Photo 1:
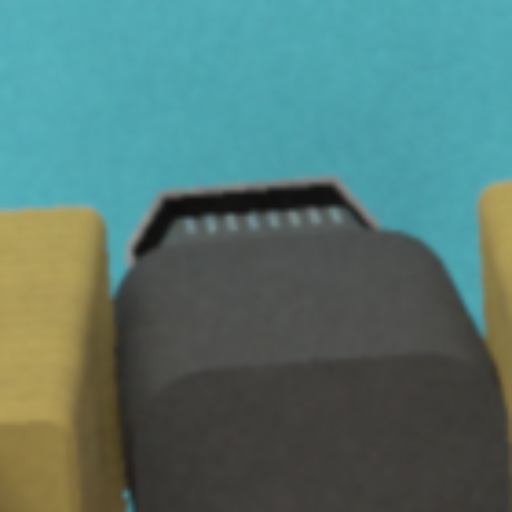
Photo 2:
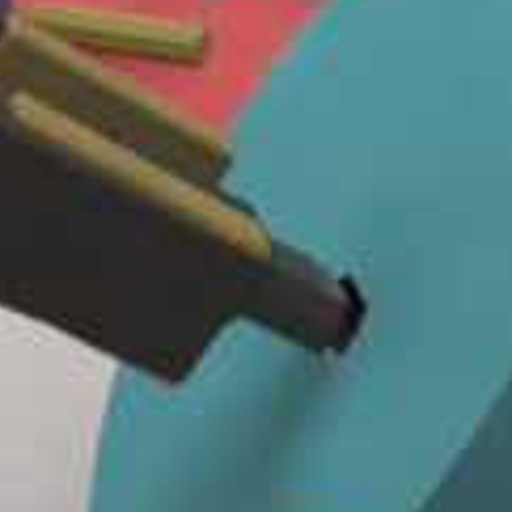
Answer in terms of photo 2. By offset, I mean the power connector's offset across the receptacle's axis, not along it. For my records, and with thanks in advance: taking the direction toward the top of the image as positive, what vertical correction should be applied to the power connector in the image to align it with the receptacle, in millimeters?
+0.8 mm
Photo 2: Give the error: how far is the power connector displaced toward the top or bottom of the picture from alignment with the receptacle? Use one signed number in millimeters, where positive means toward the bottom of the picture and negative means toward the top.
+0.8 mm
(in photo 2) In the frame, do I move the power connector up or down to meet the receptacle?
up
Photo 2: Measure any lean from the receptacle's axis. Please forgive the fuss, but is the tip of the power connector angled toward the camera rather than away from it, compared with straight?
No
